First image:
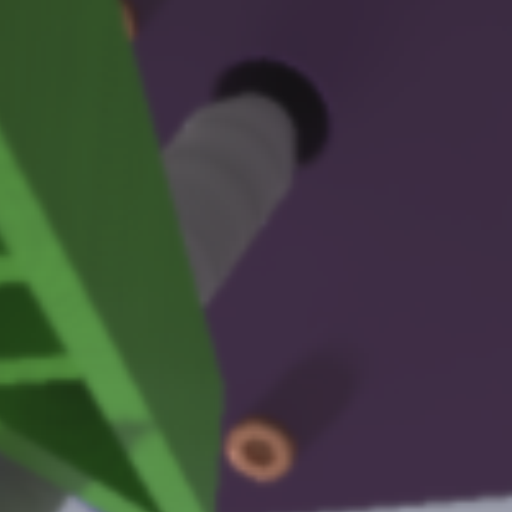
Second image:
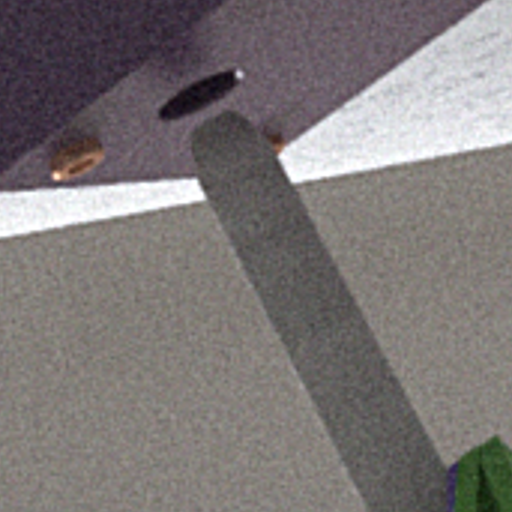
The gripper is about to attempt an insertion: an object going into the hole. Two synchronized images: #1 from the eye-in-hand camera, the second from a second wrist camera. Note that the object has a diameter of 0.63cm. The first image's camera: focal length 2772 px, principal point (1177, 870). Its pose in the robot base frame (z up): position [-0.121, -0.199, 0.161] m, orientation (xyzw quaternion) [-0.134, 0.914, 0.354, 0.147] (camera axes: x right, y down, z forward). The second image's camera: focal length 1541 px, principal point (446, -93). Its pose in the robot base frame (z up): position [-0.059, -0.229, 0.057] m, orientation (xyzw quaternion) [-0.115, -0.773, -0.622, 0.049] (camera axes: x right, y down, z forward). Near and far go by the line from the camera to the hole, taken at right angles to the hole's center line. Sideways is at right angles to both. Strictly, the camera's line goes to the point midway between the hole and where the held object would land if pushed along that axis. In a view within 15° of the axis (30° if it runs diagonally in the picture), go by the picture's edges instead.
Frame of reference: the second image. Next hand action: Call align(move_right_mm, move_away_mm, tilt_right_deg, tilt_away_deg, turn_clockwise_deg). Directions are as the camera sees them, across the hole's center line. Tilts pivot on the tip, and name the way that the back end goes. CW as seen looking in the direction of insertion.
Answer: align(0.1, 0.1, 0, 0, 0)

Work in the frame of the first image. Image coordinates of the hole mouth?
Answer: (271, 114)

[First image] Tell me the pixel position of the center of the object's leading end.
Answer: (257, 130)

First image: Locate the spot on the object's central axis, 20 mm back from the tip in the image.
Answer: (138, 286)

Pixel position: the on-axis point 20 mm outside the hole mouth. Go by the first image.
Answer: (157, 267)

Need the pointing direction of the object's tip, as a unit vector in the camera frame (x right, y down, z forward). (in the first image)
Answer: [0.05, -0.62, 0.79]

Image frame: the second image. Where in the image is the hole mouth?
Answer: (199, 95)

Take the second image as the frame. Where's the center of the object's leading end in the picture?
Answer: (213, 124)

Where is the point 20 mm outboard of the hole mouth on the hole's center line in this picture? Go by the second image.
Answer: (323, 328)

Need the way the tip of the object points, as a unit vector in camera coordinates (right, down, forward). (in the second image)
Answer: [-0.50, -0.81, 0.32]

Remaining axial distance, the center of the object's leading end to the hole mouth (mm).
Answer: 2.6 mm

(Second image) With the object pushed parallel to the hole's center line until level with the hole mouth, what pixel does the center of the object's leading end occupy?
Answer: (198, 95)

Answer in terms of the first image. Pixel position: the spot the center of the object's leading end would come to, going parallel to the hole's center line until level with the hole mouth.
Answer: (271, 112)
